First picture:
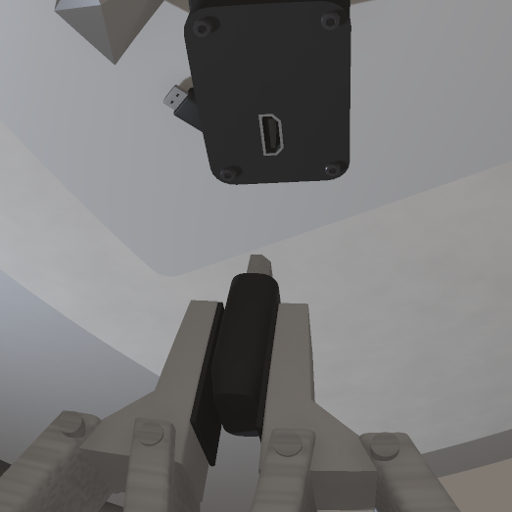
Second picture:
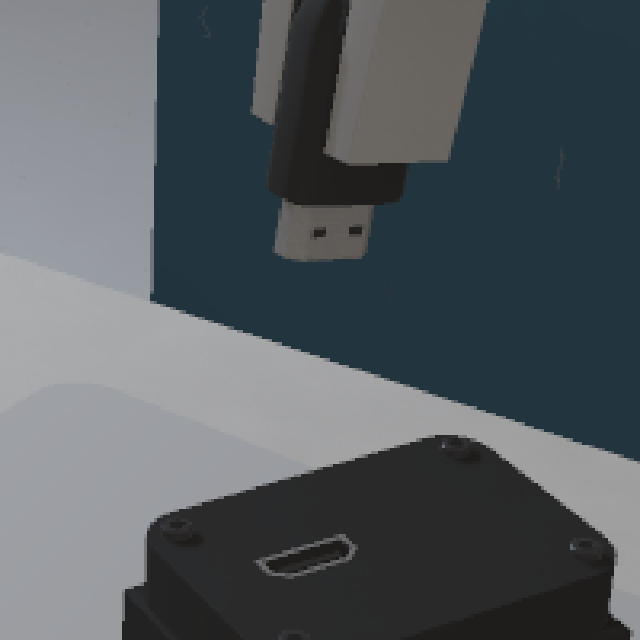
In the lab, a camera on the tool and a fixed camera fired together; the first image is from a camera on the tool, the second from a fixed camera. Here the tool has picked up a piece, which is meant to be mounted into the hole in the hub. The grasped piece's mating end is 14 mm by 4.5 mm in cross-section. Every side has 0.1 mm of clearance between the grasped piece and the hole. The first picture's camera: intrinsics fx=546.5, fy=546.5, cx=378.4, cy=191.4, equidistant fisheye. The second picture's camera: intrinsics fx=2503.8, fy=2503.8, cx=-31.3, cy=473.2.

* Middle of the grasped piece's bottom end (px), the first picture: (263, 276)
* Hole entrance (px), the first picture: (271, 135)
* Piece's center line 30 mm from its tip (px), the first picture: (245, 378)
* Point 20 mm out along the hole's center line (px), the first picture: (269, 180)
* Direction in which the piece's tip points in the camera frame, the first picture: [-0.03, -0.57, 0.82]
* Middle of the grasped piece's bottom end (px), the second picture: (323, 255)
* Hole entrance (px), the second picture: (310, 558)
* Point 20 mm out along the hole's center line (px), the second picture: (317, 446)
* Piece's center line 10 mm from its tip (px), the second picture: (335, 187)
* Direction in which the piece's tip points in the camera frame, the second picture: [-0.11, 0.91, 0.39]
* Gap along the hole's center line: 51.7 mm
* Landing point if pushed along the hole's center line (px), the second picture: (303, 558)
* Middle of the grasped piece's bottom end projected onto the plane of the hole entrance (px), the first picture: (270, 137)
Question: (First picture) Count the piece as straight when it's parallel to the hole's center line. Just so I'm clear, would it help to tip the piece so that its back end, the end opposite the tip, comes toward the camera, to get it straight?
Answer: No
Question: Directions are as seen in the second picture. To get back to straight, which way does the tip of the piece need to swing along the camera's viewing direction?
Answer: Away from the camera
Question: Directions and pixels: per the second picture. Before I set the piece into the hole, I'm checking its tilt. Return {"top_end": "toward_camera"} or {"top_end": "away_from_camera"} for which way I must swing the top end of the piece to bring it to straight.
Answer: {"top_end": "toward_camera"}
